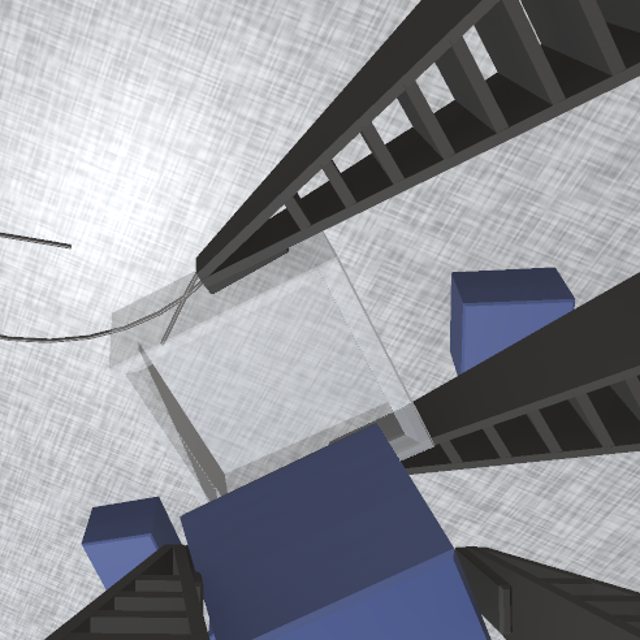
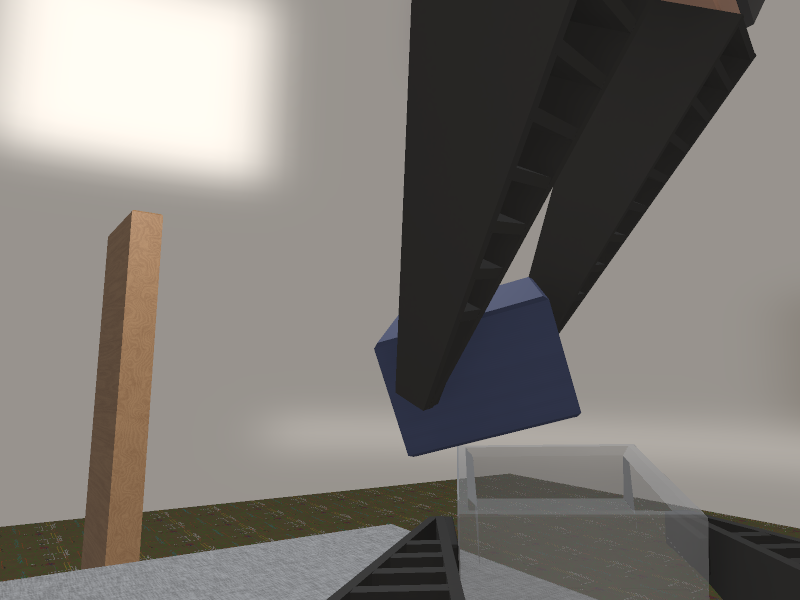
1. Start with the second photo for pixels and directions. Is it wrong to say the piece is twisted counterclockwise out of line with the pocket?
Yes
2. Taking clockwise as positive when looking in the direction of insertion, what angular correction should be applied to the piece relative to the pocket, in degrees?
-3°
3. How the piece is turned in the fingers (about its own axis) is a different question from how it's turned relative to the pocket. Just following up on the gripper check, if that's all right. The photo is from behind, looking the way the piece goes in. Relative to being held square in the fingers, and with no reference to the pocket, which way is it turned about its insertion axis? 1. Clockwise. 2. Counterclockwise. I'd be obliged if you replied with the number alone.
2
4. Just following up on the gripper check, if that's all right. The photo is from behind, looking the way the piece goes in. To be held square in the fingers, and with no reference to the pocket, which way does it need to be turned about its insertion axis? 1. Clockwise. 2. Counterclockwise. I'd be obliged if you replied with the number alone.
1
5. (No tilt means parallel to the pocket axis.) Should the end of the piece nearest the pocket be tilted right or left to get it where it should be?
left
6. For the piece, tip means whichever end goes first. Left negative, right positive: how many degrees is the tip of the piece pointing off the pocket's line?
14°
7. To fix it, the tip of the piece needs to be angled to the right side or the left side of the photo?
It needs to be angled to the left side.
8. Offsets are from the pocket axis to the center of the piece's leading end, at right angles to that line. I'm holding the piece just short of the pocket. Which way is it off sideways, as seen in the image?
Left.
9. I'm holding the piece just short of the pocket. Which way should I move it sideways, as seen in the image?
Right.
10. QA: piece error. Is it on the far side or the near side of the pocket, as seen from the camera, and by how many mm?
Far side, 1.7 mm
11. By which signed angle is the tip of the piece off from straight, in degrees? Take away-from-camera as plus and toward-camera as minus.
+6°
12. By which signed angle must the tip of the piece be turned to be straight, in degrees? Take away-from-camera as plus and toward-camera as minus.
-6°
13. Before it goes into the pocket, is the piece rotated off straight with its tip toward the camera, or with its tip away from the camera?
It's rotated with its tip away from the camera.
